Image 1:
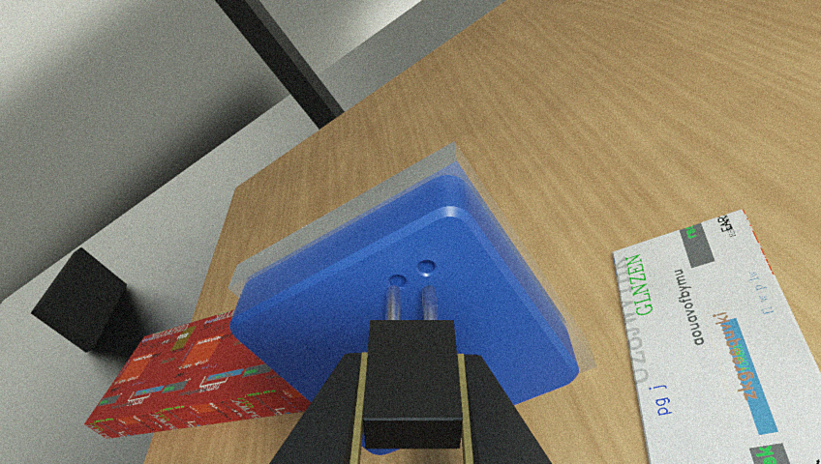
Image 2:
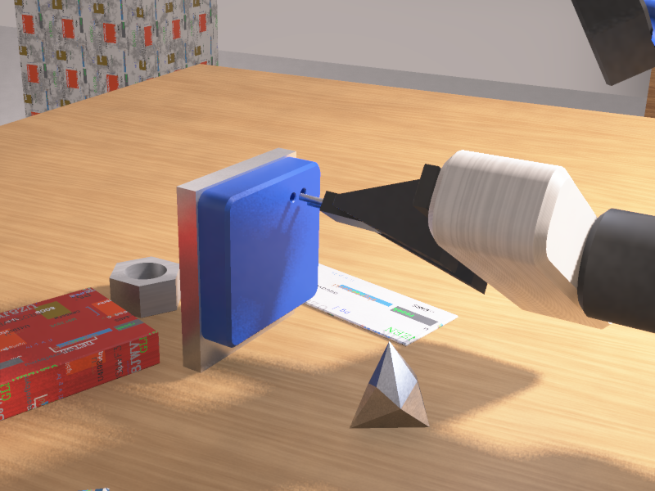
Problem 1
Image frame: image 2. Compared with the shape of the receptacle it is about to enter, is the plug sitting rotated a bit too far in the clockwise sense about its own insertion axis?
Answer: Yes

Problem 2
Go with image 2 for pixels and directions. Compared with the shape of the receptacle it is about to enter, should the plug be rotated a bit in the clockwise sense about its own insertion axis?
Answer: No

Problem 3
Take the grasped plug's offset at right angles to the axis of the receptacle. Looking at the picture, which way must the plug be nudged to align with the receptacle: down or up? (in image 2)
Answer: Up

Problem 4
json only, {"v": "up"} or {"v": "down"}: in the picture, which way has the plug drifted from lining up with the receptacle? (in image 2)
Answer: {"v": "down"}
